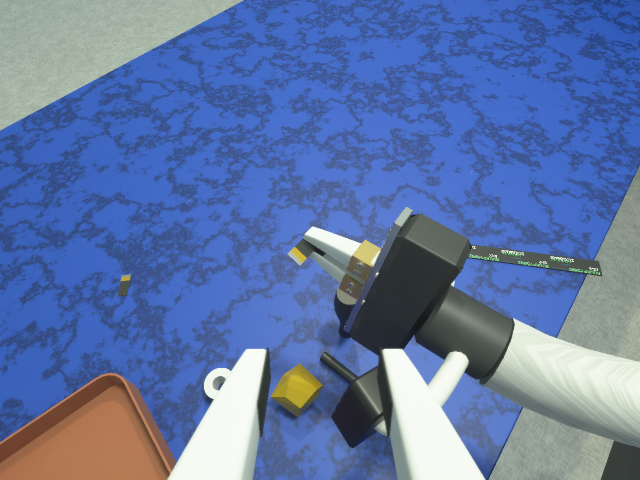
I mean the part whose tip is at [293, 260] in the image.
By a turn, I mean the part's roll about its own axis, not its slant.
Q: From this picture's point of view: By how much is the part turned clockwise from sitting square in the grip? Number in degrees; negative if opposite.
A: 18
